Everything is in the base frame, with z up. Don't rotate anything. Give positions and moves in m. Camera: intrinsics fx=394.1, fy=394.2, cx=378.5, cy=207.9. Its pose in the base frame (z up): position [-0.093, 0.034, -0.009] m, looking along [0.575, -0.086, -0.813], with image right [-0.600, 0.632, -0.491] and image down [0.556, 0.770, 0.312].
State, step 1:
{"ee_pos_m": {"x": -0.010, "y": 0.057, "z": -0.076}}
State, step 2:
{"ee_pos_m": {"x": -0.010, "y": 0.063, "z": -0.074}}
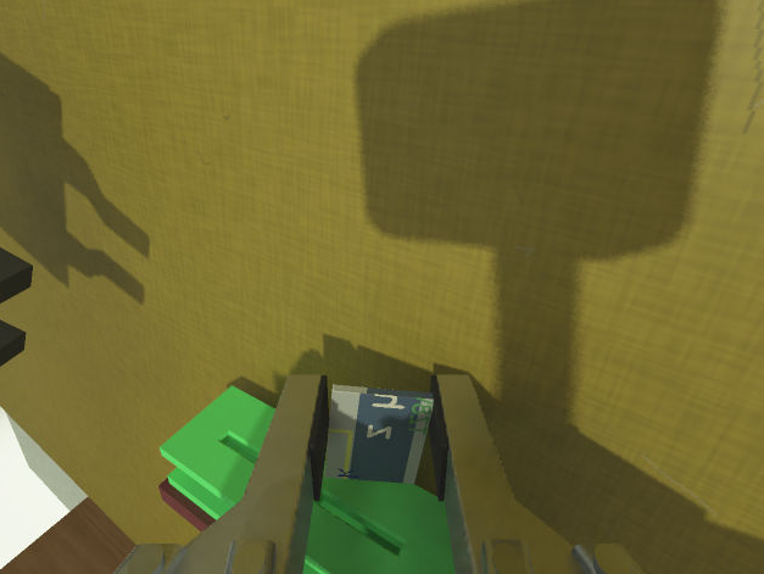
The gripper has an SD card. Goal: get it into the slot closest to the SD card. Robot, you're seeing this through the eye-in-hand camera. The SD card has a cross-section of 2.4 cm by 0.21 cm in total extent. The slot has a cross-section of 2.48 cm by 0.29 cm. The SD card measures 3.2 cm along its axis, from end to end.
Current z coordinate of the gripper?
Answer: -0.074 m

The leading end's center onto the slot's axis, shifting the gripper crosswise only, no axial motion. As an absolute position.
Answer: {"x": -0.010, "y": 0.063, "z": -0.067}

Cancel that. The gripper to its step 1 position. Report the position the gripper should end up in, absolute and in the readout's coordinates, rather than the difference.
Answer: {"x": -0.010, "y": 0.057, "z": -0.076}
